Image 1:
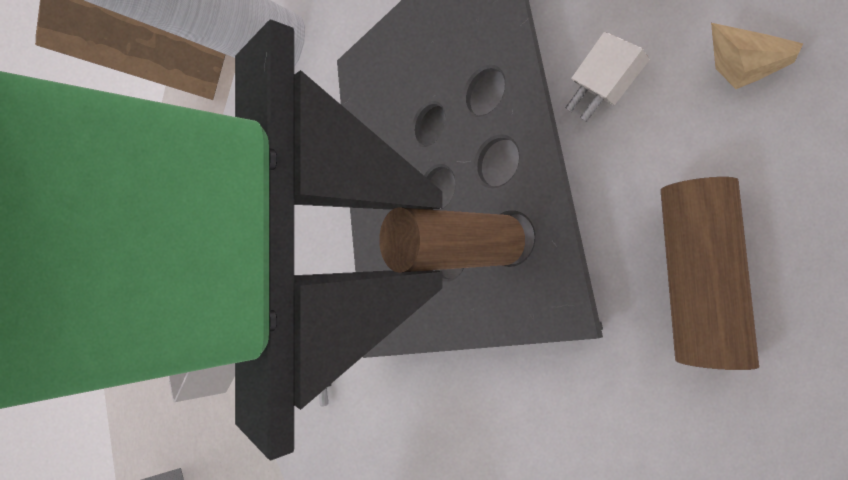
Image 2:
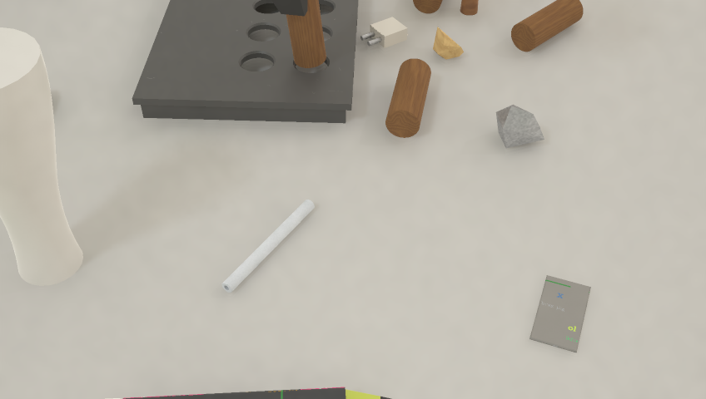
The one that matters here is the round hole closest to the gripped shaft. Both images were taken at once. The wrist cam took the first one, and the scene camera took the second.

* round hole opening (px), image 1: (509, 238)
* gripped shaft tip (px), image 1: (503, 240)
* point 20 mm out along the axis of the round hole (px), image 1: (480, 233)
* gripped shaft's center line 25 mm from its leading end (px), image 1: (460, 240)
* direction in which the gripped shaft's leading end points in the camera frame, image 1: [0.74, 0.00, 0.67]
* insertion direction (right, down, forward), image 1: [0.69, 0.08, 0.72]
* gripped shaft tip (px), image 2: (310, 58)
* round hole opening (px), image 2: (311, 62)
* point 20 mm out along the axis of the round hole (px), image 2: (310, 34)
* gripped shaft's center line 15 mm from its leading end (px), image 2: (306, 37)
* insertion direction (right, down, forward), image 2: [0.00, 0.72, 0.69]
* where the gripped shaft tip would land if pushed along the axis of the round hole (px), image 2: (310, 63)
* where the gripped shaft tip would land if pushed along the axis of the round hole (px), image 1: (508, 240)

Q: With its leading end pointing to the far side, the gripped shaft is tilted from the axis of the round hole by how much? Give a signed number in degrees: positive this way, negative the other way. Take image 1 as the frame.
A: -4

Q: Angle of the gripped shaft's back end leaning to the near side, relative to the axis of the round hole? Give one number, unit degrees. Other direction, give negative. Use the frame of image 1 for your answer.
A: -4

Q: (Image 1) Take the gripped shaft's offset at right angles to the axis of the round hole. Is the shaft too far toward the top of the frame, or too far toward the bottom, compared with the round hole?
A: Too far toward the bottom

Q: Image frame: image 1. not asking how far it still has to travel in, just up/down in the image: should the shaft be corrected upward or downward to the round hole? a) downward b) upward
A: b

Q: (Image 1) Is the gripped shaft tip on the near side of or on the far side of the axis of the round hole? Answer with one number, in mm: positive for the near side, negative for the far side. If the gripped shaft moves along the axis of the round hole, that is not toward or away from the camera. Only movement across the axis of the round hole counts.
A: -0.2

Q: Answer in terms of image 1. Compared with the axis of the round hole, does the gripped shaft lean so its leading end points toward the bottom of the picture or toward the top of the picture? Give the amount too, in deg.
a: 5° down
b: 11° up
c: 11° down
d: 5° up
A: d

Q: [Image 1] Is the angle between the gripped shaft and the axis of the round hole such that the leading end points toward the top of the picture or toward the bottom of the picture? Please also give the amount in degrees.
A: up, 5°

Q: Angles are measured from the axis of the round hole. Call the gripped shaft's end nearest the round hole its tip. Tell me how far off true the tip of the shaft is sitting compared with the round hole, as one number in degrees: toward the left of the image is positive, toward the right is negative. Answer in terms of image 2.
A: -6°

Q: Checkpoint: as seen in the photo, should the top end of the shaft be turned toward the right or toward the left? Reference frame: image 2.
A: right
